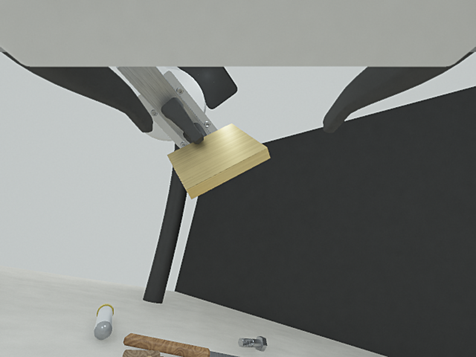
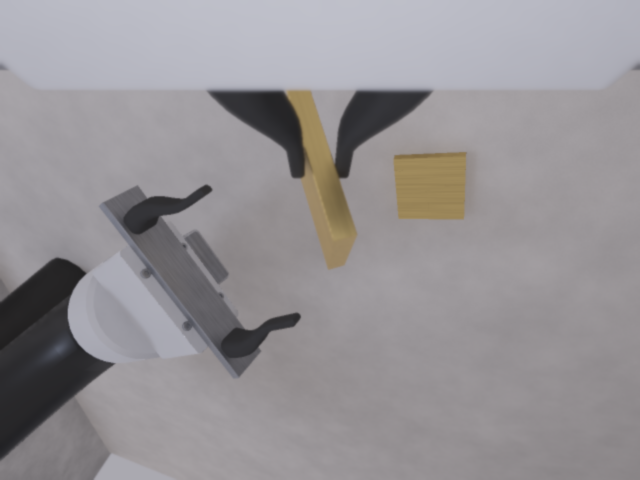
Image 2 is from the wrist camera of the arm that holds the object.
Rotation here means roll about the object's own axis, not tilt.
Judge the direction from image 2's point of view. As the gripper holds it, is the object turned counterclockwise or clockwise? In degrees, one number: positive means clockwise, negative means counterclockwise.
-16

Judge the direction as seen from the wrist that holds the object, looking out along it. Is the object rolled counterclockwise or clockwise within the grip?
counterclockwise

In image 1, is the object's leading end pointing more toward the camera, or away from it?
toward
